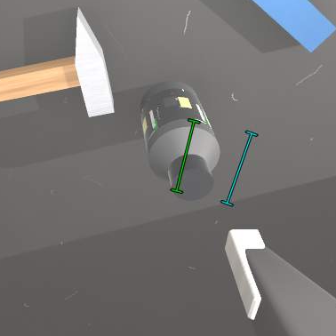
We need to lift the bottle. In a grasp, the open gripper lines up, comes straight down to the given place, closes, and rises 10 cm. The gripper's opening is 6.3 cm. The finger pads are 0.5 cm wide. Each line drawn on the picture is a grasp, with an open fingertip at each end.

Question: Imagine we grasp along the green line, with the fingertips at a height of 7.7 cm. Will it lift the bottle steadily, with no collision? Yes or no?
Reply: Yes
